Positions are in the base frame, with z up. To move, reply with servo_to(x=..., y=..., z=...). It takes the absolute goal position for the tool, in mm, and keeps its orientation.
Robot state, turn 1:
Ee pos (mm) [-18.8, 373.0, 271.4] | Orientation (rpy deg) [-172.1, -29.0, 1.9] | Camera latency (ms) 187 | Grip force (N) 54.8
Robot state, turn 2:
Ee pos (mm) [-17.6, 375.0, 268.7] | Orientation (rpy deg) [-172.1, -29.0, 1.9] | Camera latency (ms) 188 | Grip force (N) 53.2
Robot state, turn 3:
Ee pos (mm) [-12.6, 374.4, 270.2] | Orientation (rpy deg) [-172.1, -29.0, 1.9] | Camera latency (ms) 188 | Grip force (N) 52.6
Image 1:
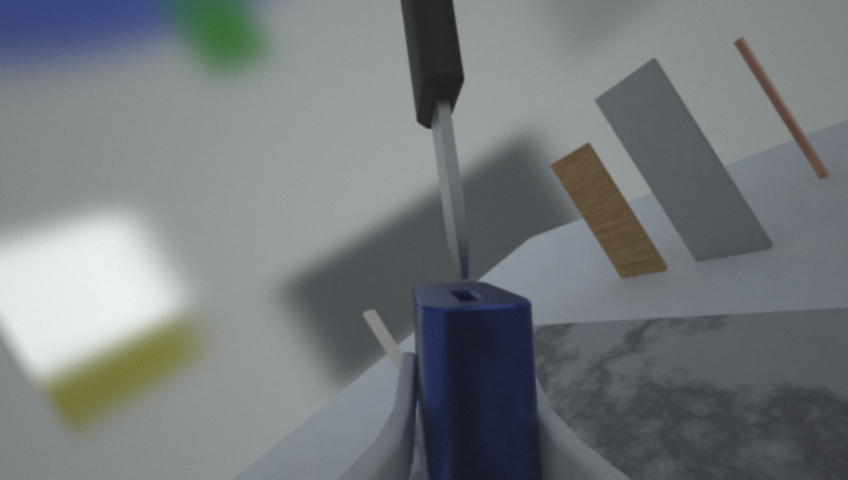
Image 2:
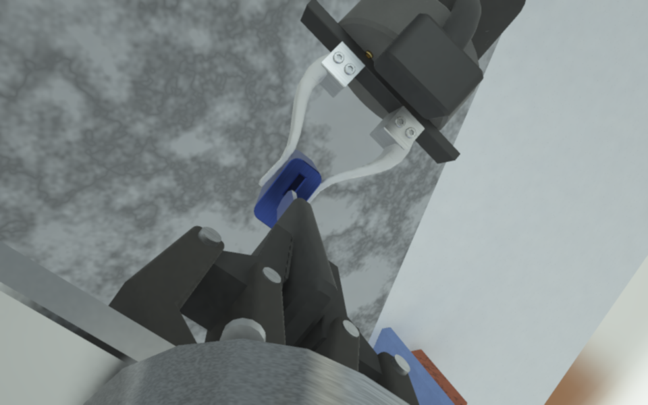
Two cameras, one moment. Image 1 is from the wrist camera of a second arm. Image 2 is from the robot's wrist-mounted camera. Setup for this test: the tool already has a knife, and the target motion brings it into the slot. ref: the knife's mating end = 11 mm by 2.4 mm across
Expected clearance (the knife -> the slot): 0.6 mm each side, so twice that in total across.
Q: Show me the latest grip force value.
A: 52.6 N
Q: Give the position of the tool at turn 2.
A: [-17.6, 375.0, 268.7]
